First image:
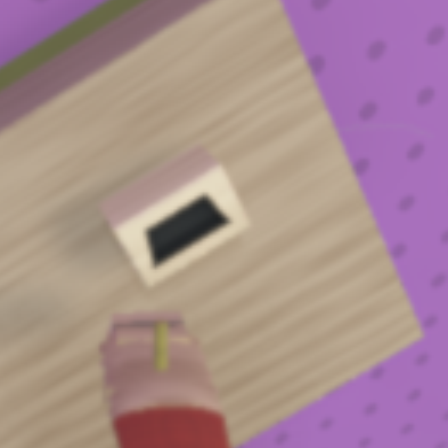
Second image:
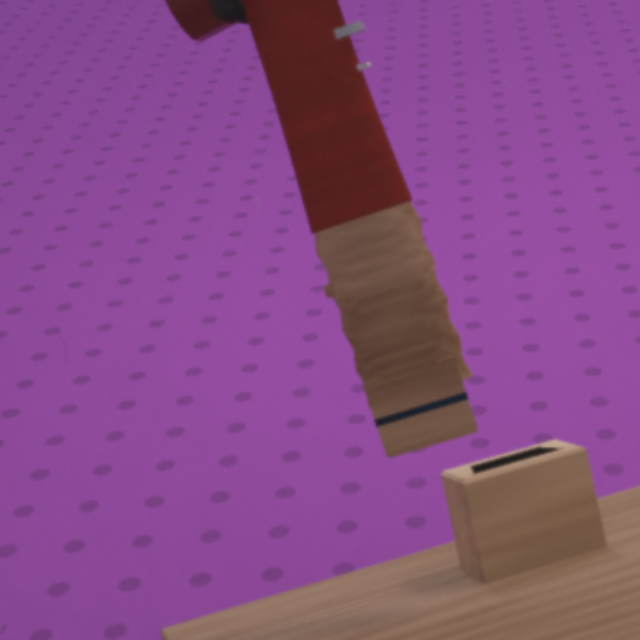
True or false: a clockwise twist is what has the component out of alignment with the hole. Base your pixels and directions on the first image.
True

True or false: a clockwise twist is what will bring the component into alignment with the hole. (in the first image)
False

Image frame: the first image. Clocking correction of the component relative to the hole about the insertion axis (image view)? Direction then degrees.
CCW 29 deg

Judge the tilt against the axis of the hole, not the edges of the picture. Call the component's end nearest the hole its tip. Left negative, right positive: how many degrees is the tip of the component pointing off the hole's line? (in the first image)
6°

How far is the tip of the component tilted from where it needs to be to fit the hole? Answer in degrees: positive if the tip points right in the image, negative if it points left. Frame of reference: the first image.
+6°

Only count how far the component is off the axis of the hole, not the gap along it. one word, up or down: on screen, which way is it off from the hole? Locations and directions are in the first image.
down

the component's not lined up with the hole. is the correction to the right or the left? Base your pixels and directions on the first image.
to the right
